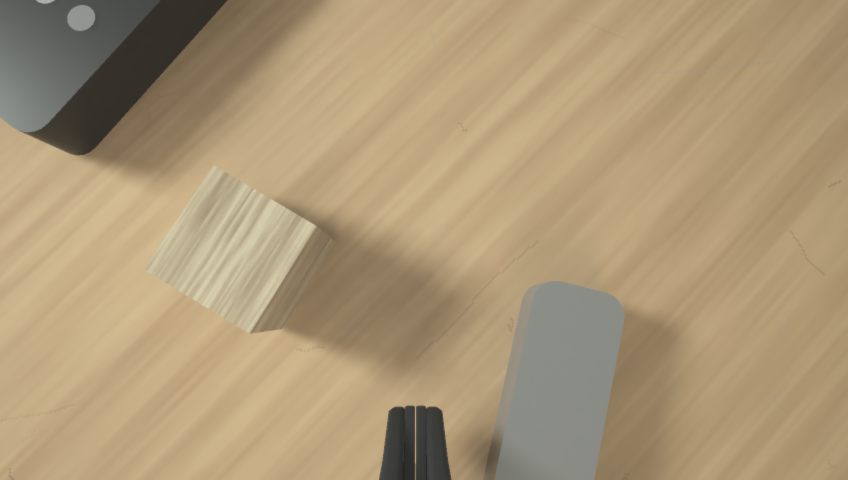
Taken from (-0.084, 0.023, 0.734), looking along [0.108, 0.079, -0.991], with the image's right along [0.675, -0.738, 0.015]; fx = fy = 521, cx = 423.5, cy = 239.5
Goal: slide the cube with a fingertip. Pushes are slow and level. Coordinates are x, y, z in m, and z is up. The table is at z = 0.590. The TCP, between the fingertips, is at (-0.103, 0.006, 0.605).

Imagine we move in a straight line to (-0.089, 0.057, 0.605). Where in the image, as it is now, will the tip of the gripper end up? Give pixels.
(301, 232)

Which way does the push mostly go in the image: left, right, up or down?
up

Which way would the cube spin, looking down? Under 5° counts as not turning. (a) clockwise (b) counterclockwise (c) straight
b

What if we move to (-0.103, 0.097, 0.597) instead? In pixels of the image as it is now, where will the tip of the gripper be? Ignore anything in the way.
(166, 173)

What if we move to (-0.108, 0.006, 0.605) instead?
(401, 430)

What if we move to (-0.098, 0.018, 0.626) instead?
(389, 378)
